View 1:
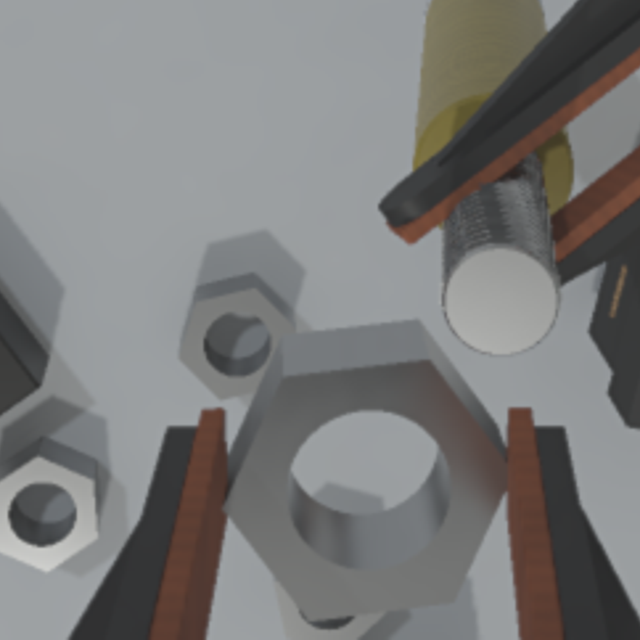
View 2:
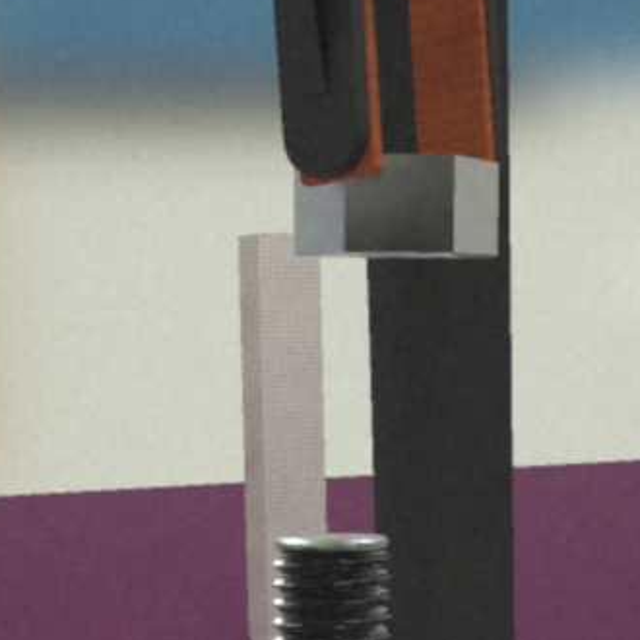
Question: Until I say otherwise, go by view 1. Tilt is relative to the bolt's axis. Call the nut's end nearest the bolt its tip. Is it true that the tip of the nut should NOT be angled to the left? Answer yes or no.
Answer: yes
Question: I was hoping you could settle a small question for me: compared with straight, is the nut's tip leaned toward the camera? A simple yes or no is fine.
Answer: No
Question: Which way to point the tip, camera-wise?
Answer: Toward the camera.
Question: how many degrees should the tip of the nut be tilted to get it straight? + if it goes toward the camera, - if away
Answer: +5°
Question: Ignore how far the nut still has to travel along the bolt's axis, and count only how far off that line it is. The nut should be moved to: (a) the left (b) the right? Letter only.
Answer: b
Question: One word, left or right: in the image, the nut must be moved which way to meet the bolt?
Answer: right
